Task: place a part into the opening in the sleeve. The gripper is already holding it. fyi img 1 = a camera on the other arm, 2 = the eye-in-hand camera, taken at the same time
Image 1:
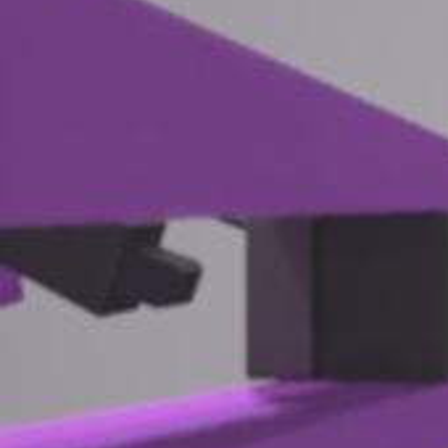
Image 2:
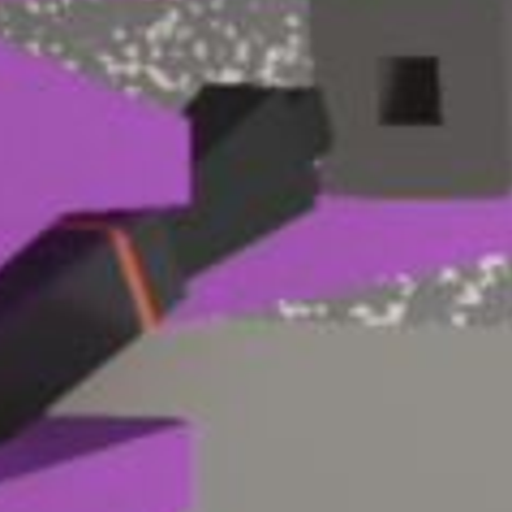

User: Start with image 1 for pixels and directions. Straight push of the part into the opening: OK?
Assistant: Not yet. Swing the part's rear end 19.0 degrees toward the bottom of the picture and 7.7 degrees away from the viewer, pivoting on its tip. Move the part 4.4 mm away from the viewer. Then push it straight in.

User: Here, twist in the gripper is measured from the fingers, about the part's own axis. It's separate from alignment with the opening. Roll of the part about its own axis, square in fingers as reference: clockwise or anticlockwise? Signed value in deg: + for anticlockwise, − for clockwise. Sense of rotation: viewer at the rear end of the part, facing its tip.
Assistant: -2.1
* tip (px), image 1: [188, 288]
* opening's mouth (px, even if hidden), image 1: [292, 288]
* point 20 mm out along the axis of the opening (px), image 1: [128, 287]
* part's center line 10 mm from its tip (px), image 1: [104, 258]
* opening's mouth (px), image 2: [408, 91]
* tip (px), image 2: [306, 109]
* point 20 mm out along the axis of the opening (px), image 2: [286, 120]
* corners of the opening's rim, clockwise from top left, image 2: [375, 57], [438, 56], [442, 126], [379, 126]
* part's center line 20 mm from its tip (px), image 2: [158, 229]
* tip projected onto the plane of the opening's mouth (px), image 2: [363, 96]
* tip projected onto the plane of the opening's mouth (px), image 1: [270, 288]
